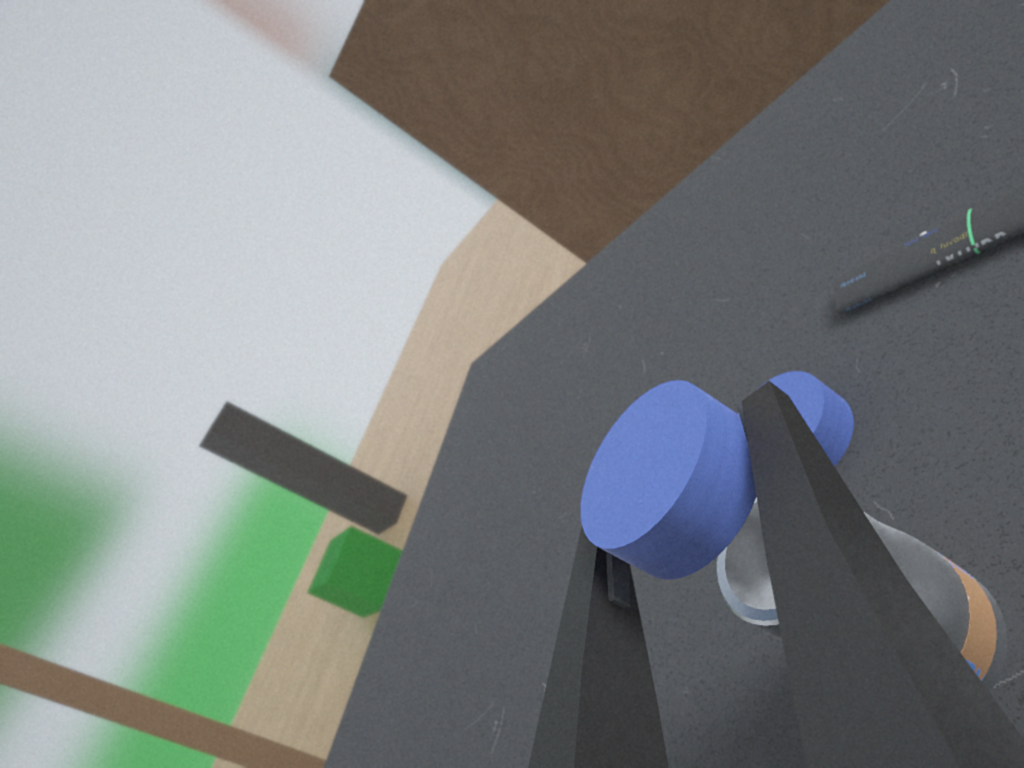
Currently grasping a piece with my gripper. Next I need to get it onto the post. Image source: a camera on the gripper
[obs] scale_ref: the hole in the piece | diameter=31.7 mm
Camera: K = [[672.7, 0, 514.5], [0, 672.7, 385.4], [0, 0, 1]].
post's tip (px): (774, 546)
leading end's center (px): (692, 493)
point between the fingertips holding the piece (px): (675, 459)
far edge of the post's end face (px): (731, 519)
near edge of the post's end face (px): (828, 580)
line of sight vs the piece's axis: 56.0°
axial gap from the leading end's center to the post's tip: 22 mm
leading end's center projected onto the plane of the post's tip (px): (772, 543)
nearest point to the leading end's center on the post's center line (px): (694, 496)

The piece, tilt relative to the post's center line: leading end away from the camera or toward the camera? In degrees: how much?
2.1° toward

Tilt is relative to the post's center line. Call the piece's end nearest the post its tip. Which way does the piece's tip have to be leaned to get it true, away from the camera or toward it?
Away

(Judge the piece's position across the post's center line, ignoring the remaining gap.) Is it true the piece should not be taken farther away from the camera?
Yes

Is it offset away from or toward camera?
Away
